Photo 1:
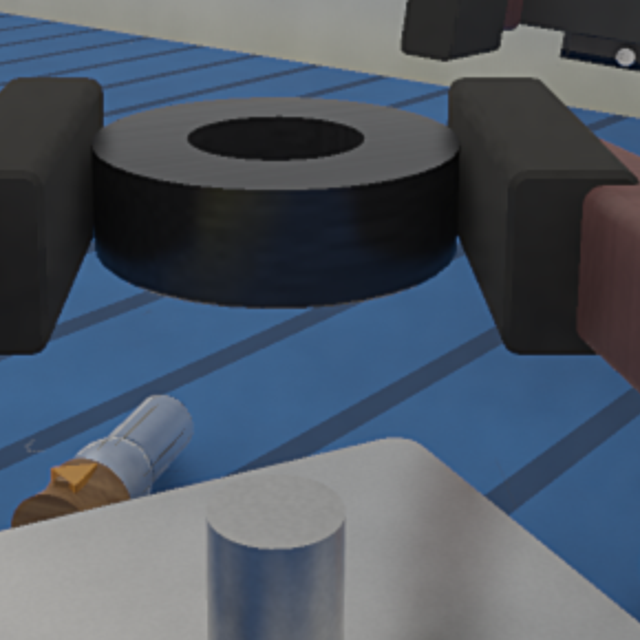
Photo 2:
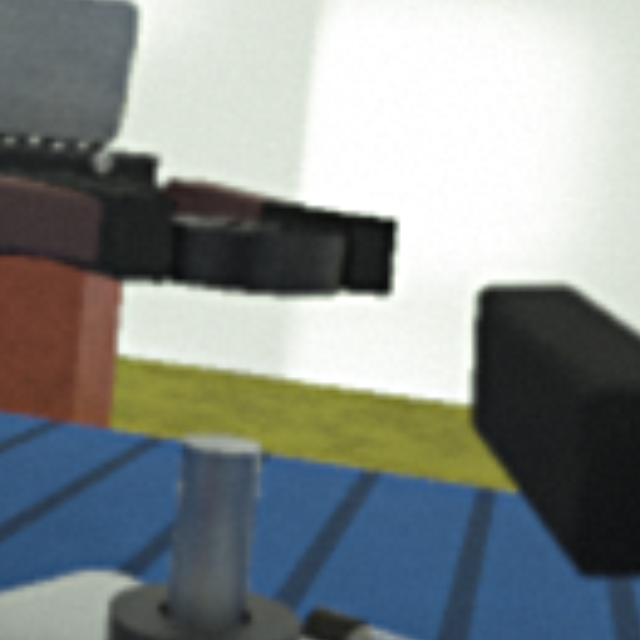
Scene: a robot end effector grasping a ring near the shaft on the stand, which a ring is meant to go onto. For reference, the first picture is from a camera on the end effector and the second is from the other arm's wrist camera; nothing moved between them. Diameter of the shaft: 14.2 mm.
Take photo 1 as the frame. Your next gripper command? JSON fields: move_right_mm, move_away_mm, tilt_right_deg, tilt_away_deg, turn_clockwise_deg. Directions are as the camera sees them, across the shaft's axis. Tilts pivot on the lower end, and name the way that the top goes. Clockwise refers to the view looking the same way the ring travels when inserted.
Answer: {"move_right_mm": 0.0, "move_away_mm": 0.0, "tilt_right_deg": 0, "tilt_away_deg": 0, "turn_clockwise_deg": 0}
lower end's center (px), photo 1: (275, 242)
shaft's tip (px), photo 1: (275, 509)
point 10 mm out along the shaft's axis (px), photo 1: (275, 418)
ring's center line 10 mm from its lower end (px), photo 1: (275, 142)
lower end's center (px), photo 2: (239, 284)
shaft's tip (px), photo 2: (222, 443)
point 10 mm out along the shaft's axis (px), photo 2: (228, 388)
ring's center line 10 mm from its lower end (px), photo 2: (245, 228)
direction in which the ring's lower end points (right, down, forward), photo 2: [-0.10, 0.99, 0.09]
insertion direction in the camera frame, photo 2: [-0.10, 0.99, 0.09]
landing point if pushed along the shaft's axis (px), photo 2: (222, 443)
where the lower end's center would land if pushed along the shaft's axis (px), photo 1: (275, 509)
